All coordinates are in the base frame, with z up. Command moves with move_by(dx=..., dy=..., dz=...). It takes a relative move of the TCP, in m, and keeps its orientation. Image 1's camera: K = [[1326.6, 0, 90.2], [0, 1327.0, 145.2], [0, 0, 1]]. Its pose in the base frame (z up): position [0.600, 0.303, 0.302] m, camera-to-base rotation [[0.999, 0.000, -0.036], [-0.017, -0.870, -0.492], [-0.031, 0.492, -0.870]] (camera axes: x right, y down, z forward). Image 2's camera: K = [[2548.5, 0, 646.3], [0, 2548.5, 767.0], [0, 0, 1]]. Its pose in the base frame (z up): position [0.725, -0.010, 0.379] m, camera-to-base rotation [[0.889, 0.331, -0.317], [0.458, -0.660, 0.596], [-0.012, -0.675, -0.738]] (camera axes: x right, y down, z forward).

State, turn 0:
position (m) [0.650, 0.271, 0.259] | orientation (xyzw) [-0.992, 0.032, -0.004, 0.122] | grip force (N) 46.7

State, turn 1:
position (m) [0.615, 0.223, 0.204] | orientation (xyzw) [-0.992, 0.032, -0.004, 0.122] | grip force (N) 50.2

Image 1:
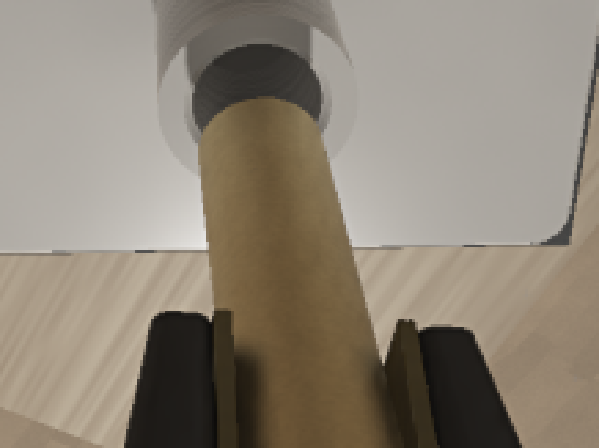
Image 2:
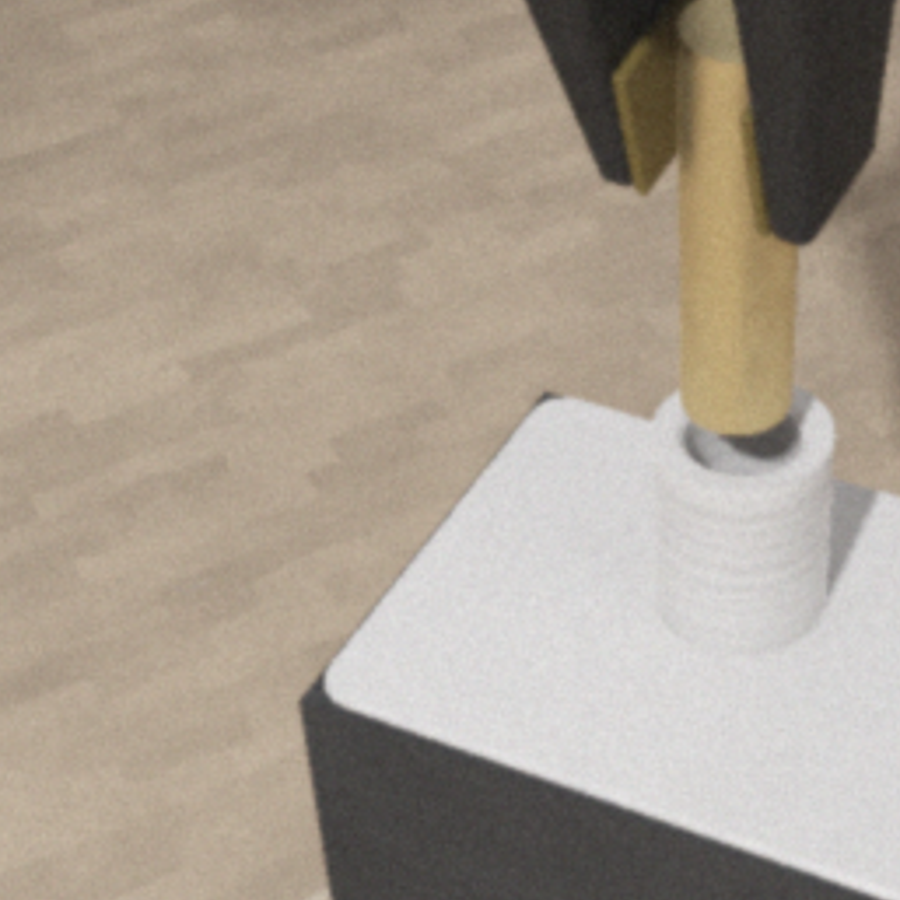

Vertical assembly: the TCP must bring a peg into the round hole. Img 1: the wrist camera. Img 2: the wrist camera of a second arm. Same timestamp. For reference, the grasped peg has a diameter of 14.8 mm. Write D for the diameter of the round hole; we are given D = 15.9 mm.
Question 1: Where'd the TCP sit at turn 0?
[0.650, 0.271, 0.259]
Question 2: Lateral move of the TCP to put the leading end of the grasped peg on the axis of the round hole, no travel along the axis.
move_by(dx=0.000, dy=0.002, dz=0.000)
